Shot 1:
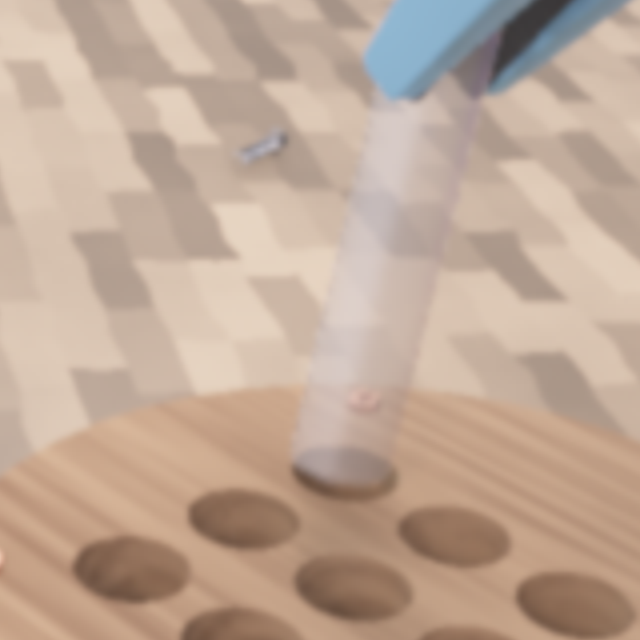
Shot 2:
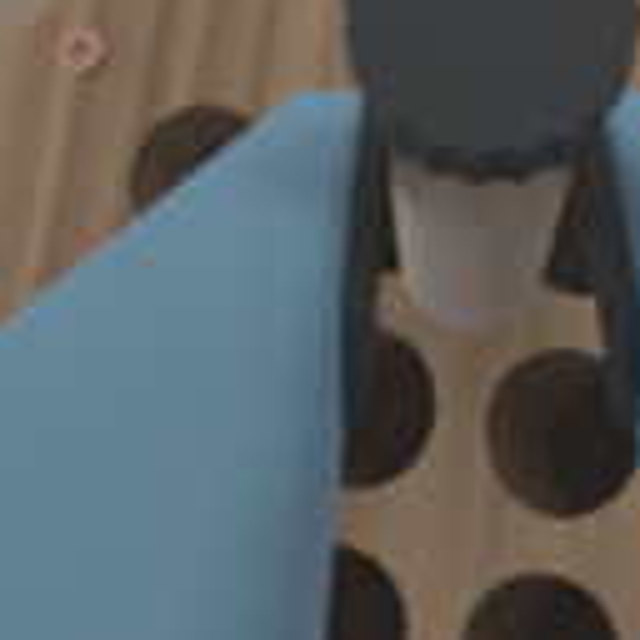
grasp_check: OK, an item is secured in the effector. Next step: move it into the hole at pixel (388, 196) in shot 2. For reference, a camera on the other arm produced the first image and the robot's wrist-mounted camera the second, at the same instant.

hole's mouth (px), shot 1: (243, 518)
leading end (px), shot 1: (337, 468)
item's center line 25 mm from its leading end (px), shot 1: (380, 293)
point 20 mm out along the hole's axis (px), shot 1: (257, 388)
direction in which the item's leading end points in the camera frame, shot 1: [-0.19, 0.92, 0.35]
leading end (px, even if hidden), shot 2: (471, 260)
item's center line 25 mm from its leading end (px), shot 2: (475, 212)
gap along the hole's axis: 7 mm
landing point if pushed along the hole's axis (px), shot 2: (485, 270)
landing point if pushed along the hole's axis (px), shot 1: (332, 512)
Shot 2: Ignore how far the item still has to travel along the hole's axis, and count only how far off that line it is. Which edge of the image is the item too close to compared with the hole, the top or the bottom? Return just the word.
bottom
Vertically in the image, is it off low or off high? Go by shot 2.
Low
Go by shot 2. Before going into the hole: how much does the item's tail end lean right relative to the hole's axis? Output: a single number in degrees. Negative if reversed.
12
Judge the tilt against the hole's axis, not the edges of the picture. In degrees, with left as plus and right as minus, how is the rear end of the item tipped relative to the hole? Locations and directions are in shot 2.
-12°
